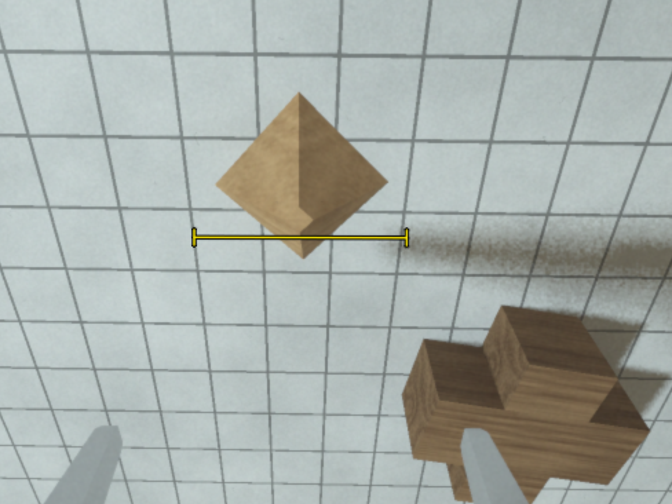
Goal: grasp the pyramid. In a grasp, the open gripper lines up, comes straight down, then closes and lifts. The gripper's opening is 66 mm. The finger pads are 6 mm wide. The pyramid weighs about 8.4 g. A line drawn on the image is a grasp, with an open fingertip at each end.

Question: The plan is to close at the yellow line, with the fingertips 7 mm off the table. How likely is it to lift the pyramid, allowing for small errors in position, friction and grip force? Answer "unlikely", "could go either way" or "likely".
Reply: unlikely
